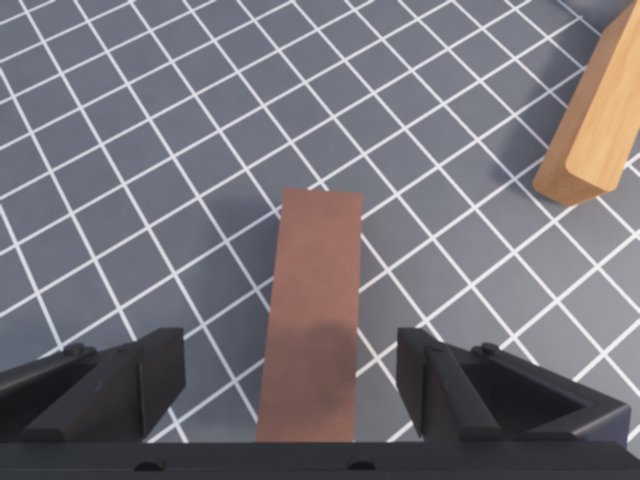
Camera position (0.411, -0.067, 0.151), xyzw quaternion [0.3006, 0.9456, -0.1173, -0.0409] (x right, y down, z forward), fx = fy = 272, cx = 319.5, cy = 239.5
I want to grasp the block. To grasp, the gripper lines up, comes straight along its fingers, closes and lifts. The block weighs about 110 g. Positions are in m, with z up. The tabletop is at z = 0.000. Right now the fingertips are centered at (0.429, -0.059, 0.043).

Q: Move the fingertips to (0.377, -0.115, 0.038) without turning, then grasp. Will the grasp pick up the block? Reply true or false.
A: false

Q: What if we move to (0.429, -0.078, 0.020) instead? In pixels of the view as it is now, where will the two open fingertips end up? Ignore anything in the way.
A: (187, 311) and (356, 311)

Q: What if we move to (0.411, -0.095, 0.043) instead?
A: (180, 249) and (373, 249)

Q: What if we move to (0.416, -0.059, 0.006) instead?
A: (242, 328) and (396, 328)
